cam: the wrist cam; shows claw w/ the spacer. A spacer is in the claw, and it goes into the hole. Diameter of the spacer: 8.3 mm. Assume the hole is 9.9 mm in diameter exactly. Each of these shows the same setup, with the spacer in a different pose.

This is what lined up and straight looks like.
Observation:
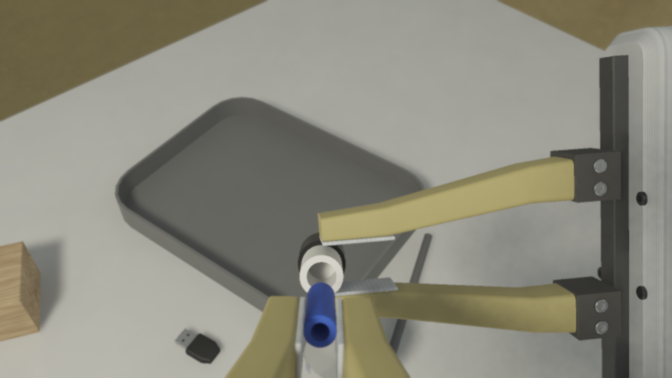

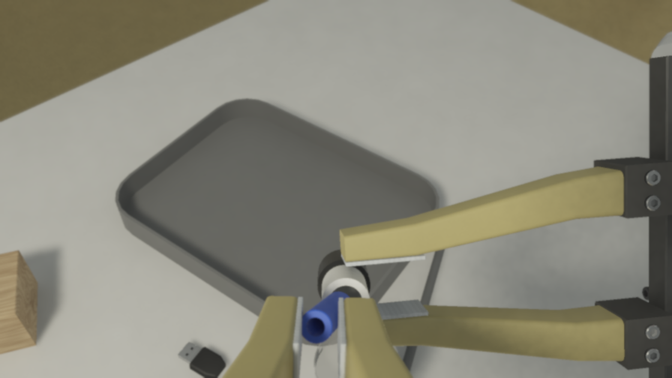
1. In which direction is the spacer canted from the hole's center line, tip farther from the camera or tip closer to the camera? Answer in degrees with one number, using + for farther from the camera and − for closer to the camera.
8

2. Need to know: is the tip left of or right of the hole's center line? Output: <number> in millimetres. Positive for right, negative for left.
-2

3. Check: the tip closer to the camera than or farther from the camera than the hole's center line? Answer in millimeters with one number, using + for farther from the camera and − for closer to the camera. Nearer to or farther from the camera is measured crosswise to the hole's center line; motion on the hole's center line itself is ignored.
0

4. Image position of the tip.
[338, 305]

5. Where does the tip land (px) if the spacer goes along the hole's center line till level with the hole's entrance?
[338, 303]

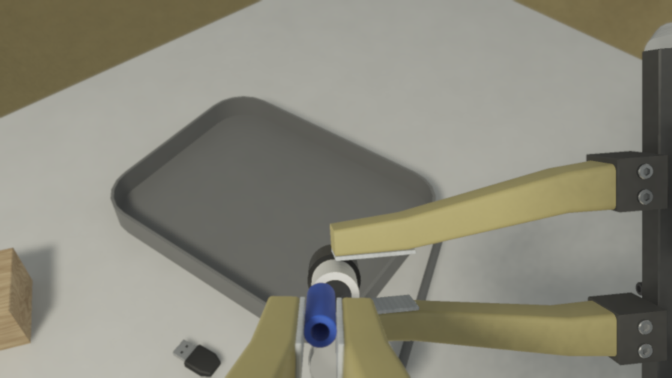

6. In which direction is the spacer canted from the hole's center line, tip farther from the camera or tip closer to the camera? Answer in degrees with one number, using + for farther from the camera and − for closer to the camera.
0

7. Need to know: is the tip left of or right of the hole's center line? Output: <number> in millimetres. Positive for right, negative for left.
-4

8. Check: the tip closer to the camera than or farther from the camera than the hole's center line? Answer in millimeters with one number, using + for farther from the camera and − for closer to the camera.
0

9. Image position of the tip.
[321, 296]

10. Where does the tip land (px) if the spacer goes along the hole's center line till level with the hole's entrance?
[321, 295]

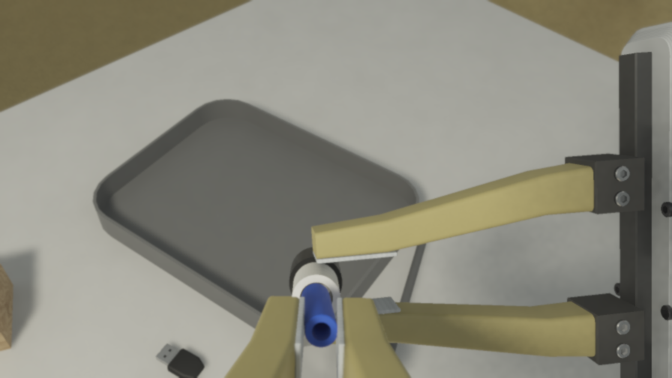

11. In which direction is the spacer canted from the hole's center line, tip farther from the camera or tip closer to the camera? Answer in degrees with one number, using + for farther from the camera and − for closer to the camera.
0

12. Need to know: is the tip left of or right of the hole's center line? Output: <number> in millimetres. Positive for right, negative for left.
0

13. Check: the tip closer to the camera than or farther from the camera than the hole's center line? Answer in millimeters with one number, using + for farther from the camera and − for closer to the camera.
-1

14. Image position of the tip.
[315, 297]

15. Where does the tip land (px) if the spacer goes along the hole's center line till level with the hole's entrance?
[315, 296]

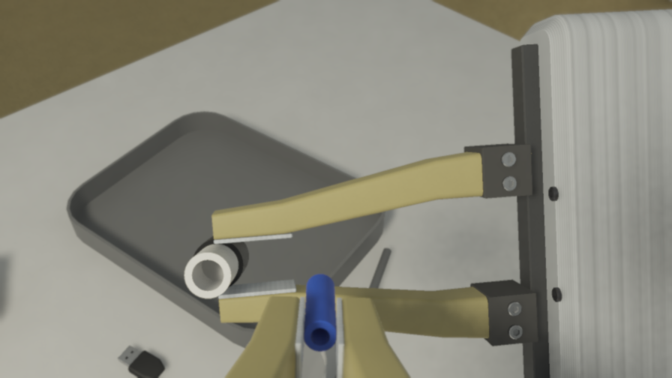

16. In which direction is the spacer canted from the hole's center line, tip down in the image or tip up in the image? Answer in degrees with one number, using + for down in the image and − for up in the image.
-10

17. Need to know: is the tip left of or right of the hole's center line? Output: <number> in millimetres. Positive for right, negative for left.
35

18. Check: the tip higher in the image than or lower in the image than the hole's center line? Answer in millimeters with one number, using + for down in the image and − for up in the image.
1

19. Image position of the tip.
[320, 287]

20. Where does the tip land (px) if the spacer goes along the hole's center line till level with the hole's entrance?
[320, 279]

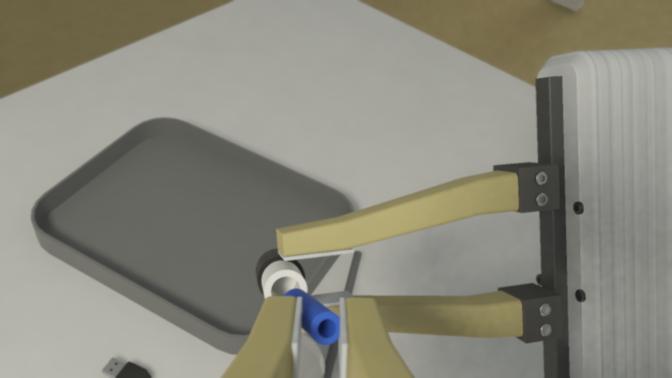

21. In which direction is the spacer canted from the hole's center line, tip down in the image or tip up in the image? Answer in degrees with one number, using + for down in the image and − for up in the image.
2

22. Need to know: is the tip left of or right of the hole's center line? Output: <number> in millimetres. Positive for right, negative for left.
1

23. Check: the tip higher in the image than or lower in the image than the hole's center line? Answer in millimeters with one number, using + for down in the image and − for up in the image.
-3

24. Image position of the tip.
[295, 302]

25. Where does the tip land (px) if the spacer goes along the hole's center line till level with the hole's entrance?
[288, 283]
